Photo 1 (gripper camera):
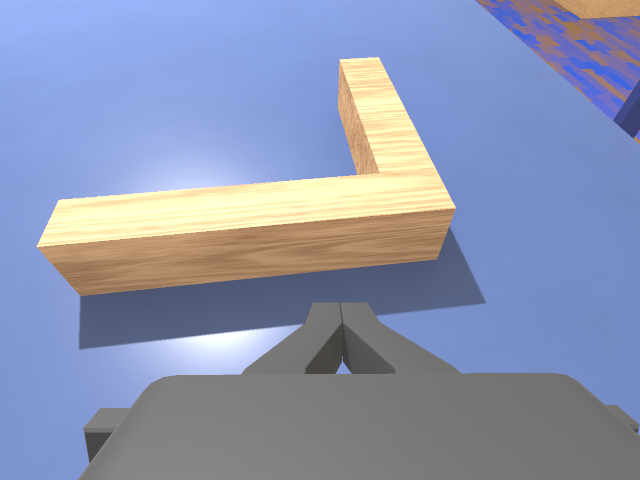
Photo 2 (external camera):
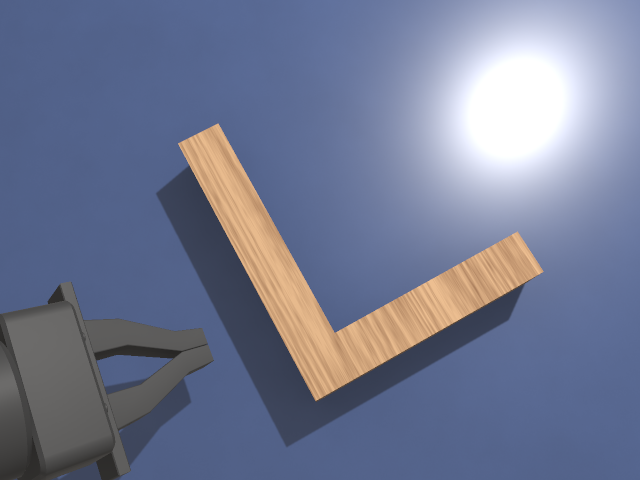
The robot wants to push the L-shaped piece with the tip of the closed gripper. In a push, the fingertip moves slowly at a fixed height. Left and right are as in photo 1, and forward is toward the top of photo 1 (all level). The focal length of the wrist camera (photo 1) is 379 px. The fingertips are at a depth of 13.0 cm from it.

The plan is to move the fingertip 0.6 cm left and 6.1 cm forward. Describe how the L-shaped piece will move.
It slides along with almost no turn.

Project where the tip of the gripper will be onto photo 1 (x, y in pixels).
(320, 199)

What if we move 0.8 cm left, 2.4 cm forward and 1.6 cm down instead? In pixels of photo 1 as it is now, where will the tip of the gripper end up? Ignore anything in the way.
(317, 287)

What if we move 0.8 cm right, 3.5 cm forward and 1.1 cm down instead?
(355, 260)
